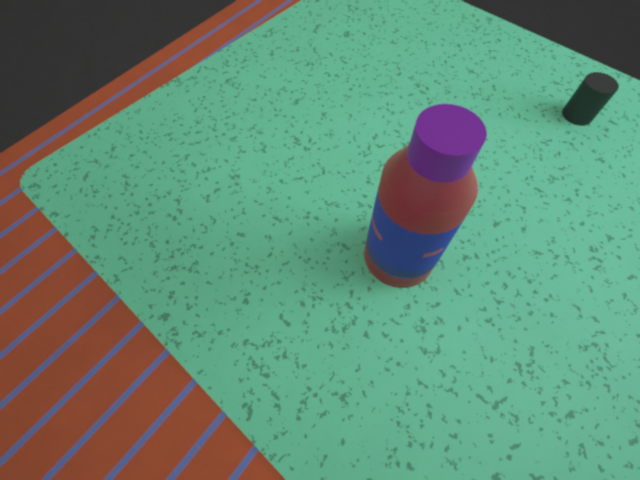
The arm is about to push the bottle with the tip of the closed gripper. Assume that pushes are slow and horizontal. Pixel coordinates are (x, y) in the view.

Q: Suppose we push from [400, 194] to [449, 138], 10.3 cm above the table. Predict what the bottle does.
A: It starts to tip over.
